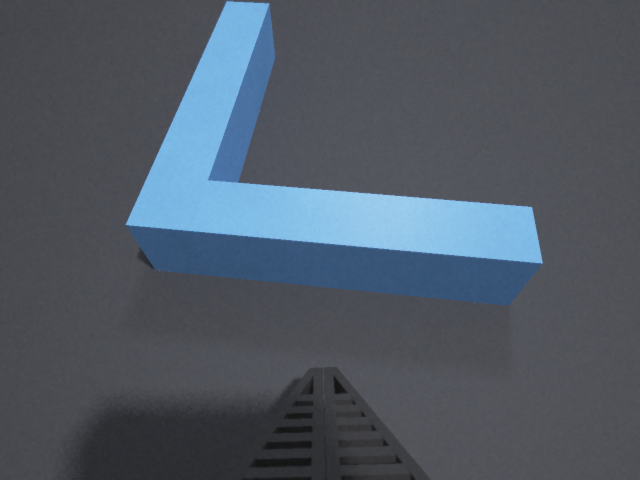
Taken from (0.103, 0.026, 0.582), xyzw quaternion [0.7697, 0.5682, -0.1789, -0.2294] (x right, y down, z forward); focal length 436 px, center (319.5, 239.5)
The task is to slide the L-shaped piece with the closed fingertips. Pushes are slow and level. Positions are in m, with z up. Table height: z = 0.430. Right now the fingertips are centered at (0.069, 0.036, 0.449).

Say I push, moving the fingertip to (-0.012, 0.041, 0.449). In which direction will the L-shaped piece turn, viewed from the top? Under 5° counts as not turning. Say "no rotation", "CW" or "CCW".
no rotation

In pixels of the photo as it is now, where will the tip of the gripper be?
(275, 188)

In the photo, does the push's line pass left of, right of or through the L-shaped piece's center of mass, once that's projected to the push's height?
Through it

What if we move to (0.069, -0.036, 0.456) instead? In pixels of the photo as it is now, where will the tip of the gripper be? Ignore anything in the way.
(59, 464)

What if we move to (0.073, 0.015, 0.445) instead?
(258, 425)

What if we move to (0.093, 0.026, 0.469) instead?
(314, 479)
